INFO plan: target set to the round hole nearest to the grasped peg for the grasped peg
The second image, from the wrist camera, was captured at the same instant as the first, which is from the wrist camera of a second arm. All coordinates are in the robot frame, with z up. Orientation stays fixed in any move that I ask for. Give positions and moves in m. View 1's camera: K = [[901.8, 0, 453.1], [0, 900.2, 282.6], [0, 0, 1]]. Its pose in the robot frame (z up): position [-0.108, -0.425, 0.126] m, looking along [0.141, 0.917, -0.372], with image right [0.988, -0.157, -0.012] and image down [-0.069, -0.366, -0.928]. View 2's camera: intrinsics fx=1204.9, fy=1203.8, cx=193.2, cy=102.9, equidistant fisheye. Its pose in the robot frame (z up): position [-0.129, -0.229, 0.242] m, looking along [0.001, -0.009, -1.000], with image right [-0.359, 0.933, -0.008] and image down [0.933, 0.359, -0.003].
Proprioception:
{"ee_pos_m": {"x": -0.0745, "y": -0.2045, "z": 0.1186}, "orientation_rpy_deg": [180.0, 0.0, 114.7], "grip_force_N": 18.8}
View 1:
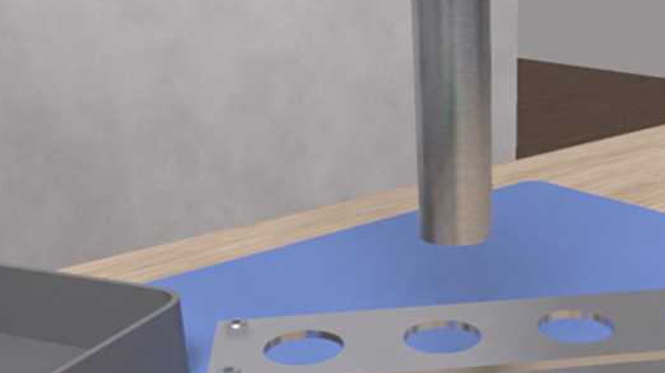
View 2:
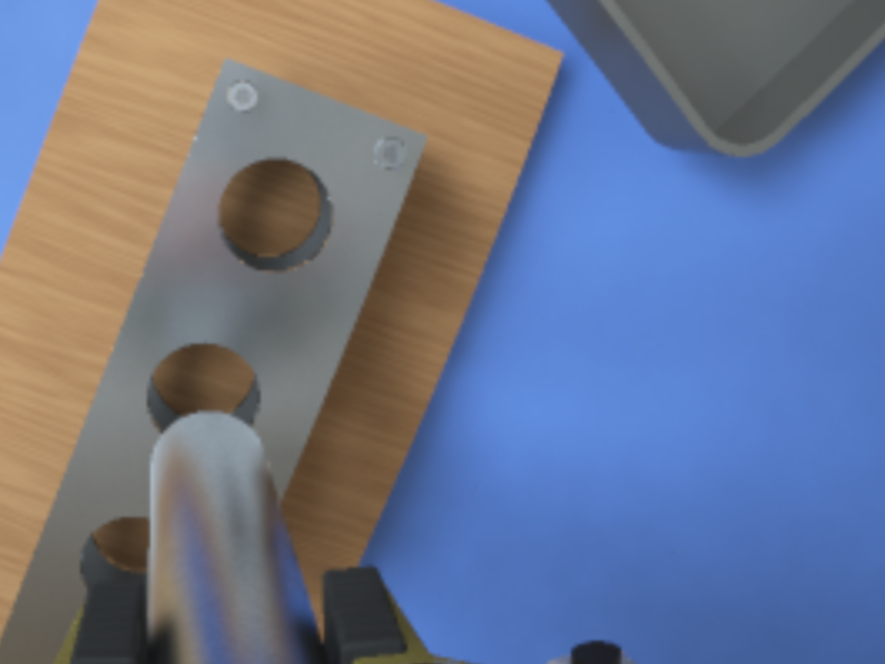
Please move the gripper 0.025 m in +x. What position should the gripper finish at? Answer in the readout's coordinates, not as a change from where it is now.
{"x": -0.0495, "y": -0.2045, "z": 0.1186}

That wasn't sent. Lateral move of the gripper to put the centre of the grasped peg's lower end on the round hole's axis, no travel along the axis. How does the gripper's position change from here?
{"x": -0.0044, "y": -0.0026, "z": 0.0000}

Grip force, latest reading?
18.8 N
